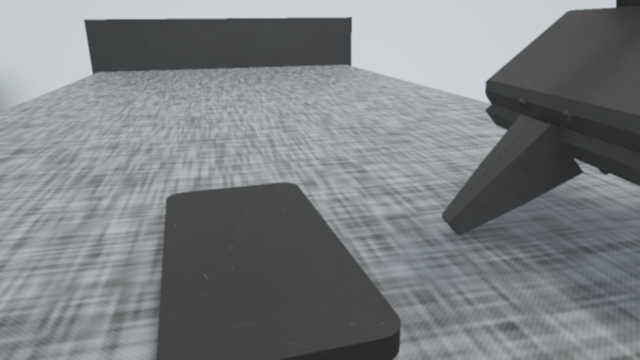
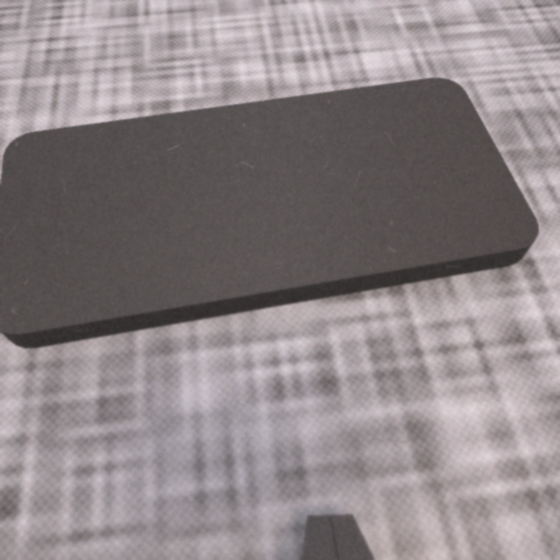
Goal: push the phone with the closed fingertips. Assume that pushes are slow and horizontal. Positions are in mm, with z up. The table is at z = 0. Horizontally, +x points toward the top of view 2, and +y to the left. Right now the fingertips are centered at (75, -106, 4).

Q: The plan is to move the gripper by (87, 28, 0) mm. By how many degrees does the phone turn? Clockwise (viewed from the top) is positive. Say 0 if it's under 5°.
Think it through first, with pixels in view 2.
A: The push goes from (329, 529) to (218, 199).
In view 2, it goes mostly up.
The center of mass is at (259, 195).
The push's line passes left of the center of mass.
Pushing up, left of the center of mass, turns it clockwise.
Answer: 20
